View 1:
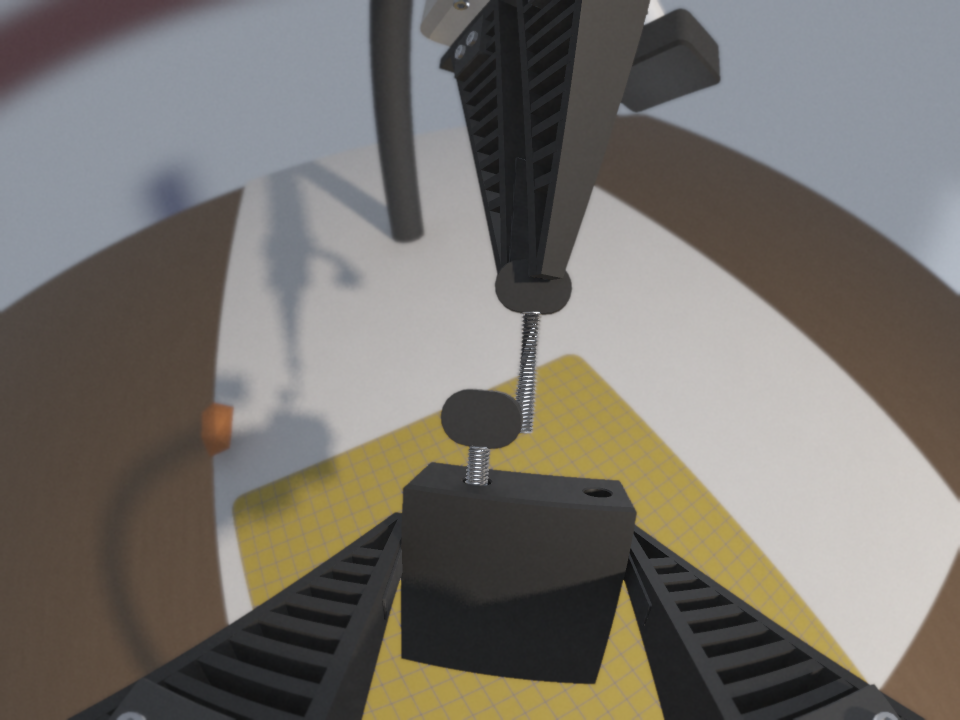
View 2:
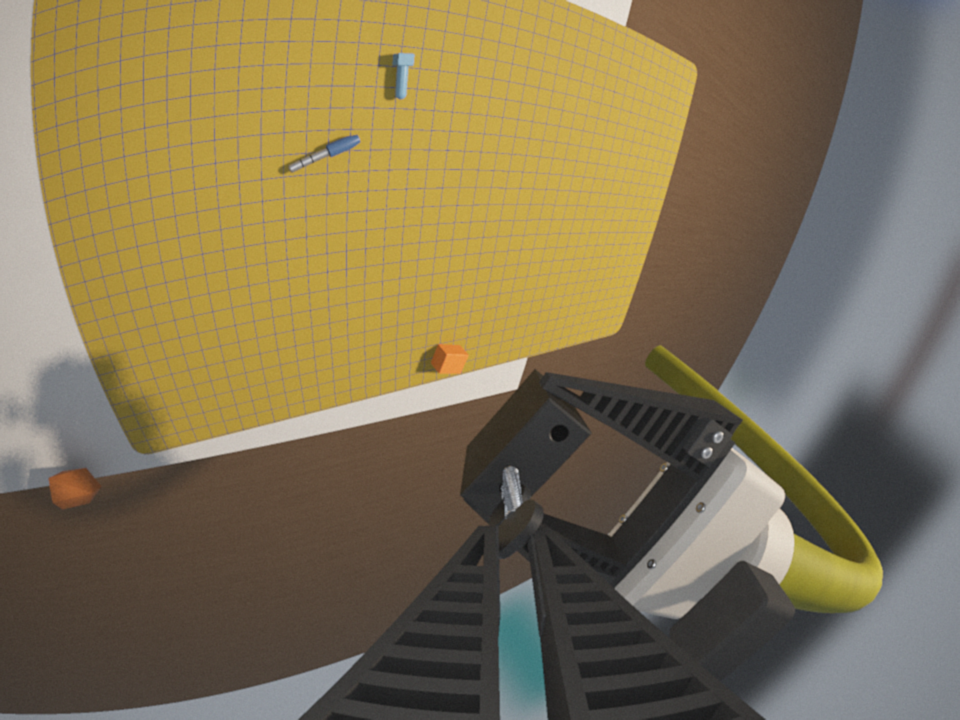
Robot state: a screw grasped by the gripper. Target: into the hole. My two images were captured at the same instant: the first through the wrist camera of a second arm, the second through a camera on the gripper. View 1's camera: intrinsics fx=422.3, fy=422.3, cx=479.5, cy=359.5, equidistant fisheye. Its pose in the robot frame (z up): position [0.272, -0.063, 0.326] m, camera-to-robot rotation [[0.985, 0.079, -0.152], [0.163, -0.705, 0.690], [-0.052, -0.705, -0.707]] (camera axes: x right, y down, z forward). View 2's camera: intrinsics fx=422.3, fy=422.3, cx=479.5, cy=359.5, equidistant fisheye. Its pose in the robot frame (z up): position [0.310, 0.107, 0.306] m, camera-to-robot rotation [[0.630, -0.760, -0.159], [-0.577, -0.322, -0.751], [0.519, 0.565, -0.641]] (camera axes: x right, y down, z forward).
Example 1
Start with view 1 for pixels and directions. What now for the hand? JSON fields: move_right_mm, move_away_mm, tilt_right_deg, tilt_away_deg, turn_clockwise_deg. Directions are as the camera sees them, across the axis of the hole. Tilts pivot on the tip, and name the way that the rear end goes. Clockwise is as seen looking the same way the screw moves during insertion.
{"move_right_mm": 18.2, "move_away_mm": -6.1, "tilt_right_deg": 0, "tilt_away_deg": 0, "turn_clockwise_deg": 0}
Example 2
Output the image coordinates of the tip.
(522, 431)
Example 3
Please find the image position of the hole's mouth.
(597, 492)
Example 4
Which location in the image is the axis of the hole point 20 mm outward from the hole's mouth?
(608, 400)
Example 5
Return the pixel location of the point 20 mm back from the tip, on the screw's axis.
(529, 343)
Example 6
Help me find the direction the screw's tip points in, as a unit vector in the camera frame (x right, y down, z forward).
[-0.07, 1.00, 0.03]
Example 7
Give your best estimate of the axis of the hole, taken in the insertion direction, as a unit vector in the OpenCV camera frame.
[-0.07, 1.00, 0.03]
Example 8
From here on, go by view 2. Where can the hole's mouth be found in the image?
(559, 433)
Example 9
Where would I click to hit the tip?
(510, 473)
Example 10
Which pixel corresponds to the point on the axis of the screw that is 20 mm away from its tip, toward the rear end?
(513, 504)
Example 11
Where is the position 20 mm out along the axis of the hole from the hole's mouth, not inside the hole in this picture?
(569, 457)
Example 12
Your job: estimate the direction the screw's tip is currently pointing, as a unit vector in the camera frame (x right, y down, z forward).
[0.02, -0.18, 0.98]
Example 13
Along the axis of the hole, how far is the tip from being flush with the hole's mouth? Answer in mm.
10.6 mm
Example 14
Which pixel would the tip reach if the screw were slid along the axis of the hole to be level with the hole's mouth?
(509, 459)
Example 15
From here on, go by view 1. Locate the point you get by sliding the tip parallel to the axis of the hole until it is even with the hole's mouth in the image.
(518, 475)
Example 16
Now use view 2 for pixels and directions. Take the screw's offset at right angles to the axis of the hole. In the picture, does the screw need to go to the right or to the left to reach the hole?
It needs to go to the right.
